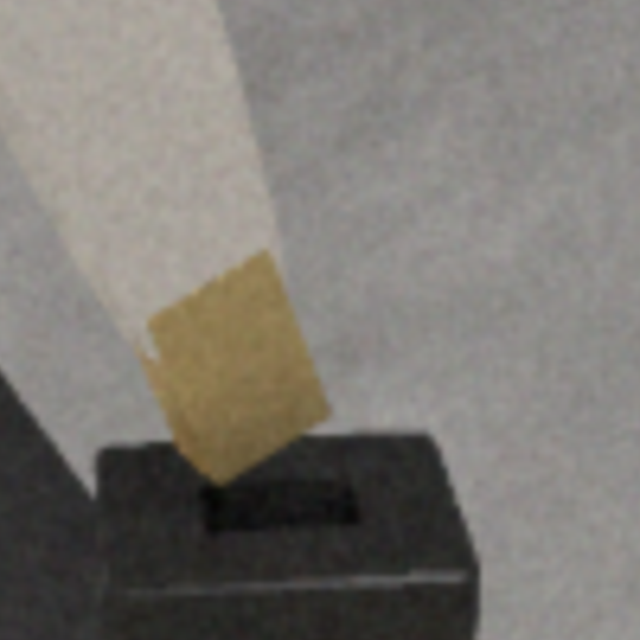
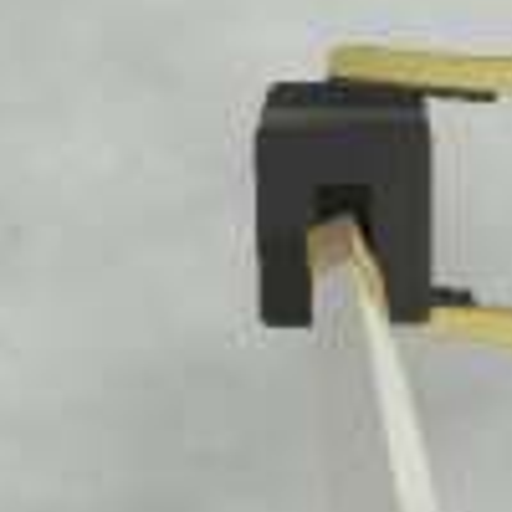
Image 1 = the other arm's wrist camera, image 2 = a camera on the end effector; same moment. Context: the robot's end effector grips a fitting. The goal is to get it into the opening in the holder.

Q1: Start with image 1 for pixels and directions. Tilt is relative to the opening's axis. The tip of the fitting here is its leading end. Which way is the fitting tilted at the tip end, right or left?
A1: Right
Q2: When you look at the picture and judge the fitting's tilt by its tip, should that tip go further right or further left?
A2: The tip should go further left.
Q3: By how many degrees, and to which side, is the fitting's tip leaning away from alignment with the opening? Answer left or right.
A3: 18 degrees, right
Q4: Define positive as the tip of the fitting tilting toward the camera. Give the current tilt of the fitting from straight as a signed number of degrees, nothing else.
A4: -8
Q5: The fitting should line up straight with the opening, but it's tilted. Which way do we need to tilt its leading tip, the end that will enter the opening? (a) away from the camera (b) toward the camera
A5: b
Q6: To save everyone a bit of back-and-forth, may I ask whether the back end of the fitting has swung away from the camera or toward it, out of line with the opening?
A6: Toward
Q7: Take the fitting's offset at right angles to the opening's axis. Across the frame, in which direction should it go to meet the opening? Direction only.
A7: right
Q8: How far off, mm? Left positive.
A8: 1 mm
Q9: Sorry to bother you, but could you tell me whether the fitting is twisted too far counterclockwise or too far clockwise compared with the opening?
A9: Counterclockwise
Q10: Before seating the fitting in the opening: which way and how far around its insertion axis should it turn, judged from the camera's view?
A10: clockwise 23°
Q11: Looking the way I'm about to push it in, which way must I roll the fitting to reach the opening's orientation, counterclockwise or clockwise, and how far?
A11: Clockwise, 23°.
